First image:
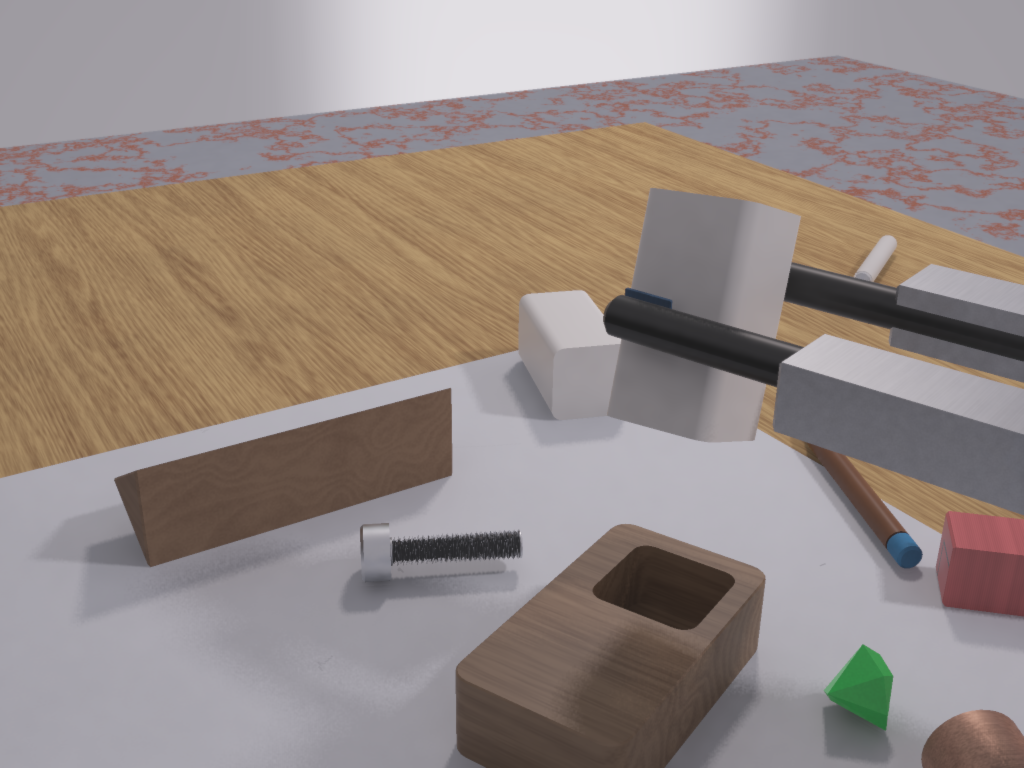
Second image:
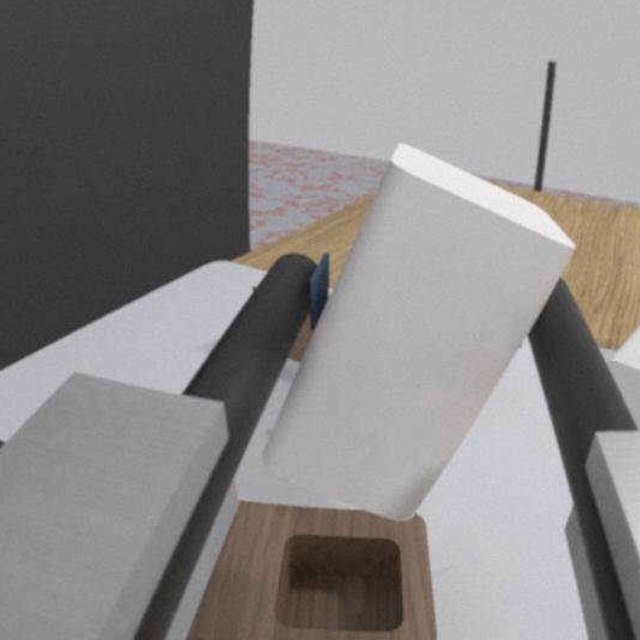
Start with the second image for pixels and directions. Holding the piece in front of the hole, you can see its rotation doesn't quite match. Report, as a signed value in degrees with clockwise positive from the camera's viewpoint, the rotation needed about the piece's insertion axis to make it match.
-5 degrees

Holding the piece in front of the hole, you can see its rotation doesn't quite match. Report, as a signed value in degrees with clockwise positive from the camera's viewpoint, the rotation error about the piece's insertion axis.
+5 degrees

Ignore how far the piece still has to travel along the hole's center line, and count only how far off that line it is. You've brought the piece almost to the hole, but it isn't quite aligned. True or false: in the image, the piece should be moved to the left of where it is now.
True

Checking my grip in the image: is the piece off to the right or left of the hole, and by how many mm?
Right, 2.1 mm

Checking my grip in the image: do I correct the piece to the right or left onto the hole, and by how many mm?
Left, 2.1 mm

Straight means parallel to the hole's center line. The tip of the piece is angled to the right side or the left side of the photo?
It is angled to the left side.

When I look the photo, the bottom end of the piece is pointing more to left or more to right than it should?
left

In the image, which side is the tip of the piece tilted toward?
Left
